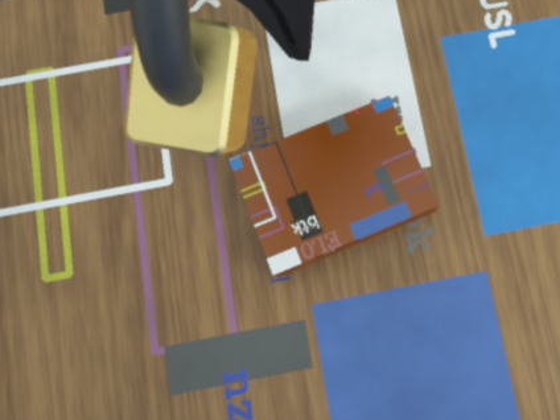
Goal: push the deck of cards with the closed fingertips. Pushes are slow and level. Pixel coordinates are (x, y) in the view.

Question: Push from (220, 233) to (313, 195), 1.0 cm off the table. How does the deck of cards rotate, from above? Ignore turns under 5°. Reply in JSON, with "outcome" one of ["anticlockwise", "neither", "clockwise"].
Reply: {"outcome": "neither"}
